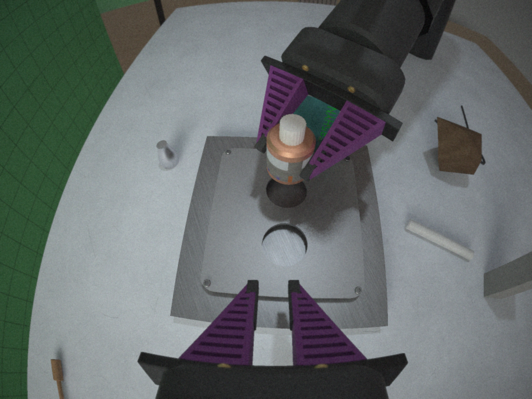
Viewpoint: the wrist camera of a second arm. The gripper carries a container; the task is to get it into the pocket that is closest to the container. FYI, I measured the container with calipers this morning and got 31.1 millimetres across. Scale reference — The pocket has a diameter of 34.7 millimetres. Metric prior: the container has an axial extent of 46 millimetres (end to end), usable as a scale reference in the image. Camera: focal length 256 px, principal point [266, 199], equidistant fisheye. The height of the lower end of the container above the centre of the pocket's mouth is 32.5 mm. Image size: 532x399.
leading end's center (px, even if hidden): [288, 168]
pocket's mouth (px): [286, 189]
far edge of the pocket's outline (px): [288, 172]
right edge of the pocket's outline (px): [307, 192]
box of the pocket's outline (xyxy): [266, 172, 307, 207]
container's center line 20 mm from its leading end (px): [290, 150]
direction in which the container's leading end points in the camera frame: [0.00, 0.48, 0.88]
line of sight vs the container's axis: 36°
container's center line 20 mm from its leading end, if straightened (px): [290, 150]
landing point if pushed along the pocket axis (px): [285, 190]
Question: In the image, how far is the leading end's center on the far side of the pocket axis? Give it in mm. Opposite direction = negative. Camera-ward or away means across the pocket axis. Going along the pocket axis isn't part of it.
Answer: -1.5
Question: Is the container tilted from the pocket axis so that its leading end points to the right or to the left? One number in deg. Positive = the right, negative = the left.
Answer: 0
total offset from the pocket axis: 1.8 mm
